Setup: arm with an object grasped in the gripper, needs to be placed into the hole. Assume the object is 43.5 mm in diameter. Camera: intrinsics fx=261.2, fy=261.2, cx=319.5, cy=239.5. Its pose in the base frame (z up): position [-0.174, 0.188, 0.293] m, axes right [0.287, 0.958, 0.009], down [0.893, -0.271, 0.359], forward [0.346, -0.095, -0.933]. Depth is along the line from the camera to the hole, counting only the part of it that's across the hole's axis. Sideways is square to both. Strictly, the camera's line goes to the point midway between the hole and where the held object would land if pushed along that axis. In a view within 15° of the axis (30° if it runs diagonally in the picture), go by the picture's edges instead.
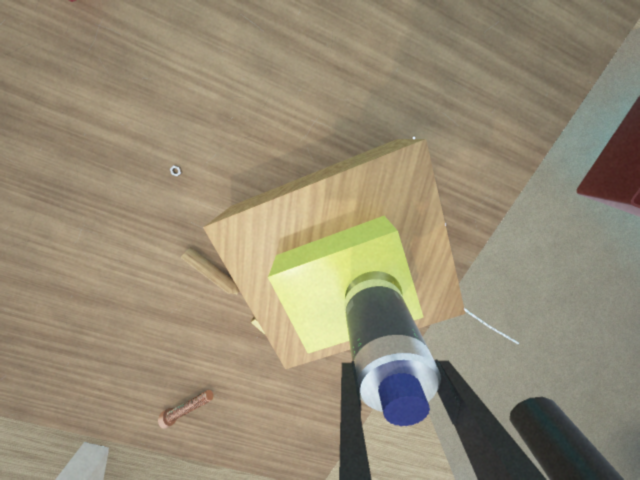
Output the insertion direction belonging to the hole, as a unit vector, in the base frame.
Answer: [0.00, 0.00, -1.00]
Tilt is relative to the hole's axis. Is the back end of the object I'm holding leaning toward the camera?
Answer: No.
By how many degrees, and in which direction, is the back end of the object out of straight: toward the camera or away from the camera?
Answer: 2.4°, away from the camera
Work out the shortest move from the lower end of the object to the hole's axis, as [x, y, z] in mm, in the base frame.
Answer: [1.0, 2.1, 0.0]
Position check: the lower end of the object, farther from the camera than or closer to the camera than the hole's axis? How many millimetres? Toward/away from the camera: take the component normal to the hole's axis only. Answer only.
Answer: closer, 1.2 mm
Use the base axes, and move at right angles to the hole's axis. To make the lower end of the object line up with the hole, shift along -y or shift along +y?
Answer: +y
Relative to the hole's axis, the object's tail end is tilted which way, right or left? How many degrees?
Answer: left, 1.0°
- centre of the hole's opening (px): x=373, y=296
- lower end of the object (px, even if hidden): x=372, y=302
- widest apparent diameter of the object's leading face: 53 px
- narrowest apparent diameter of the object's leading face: 42 px
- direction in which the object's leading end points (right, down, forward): [-0.01, -0.40, 0.92]
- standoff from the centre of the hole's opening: 8.5 mm
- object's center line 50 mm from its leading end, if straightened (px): x=389, y=353
